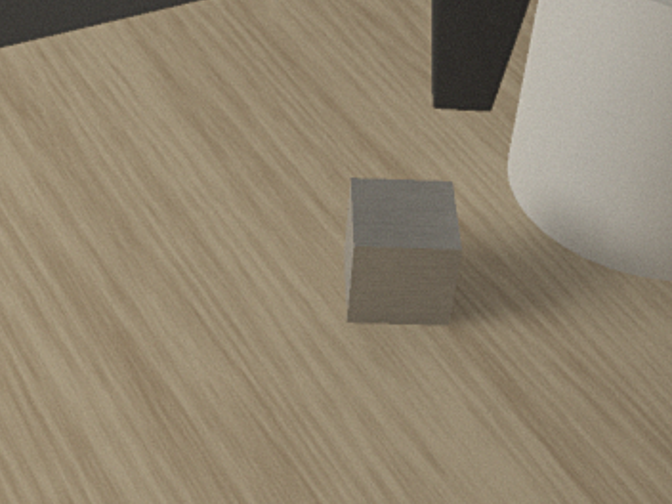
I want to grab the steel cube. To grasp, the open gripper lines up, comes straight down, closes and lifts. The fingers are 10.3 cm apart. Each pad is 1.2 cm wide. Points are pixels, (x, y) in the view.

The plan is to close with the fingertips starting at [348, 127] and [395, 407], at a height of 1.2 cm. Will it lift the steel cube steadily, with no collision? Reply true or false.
true
